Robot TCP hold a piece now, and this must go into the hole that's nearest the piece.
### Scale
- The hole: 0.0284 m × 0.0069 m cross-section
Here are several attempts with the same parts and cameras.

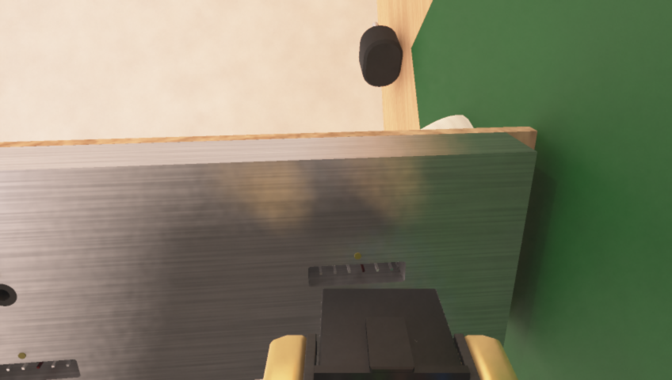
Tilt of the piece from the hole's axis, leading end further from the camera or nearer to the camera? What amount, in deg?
further, 2°
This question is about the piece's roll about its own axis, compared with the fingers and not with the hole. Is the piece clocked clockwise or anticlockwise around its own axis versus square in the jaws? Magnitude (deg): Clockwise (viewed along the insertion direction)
0°
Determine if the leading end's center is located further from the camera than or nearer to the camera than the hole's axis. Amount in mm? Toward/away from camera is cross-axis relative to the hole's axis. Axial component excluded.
nearer, 4 mm
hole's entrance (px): x=357, y=274
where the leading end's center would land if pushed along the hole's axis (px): x=366, y=259

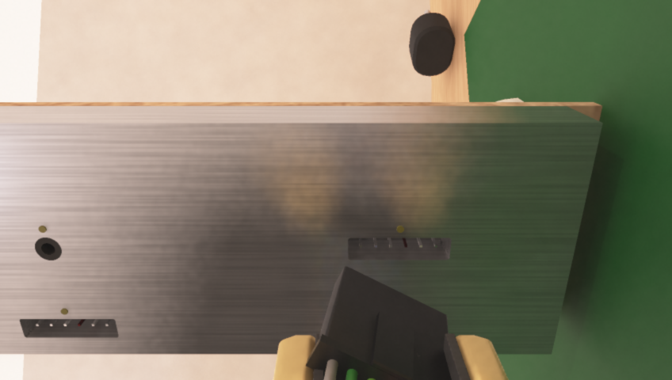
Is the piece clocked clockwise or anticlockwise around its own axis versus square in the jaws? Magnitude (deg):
clockwise, 24°
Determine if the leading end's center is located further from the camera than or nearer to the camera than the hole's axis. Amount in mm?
further, 4 mm
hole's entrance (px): x=399, y=249
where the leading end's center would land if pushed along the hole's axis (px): x=384, y=265
